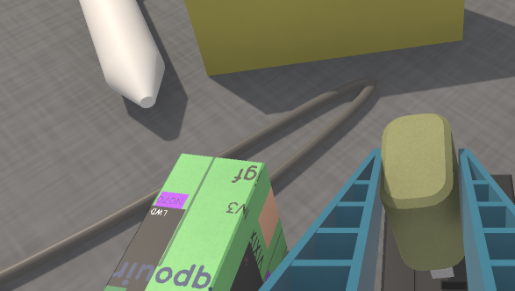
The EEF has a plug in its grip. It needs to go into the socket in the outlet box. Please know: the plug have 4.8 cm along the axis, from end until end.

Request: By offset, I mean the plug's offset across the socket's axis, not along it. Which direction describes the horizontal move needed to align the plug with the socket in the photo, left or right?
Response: Right

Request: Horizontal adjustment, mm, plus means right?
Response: 3 mm

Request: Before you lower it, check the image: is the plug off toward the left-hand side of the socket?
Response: Yes

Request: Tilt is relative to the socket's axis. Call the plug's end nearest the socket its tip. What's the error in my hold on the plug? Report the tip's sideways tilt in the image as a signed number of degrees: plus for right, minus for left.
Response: 9.5°

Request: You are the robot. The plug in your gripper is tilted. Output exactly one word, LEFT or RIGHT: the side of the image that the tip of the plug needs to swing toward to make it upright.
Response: LEFT

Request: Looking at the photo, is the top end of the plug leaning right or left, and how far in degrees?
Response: Left, 9.5°
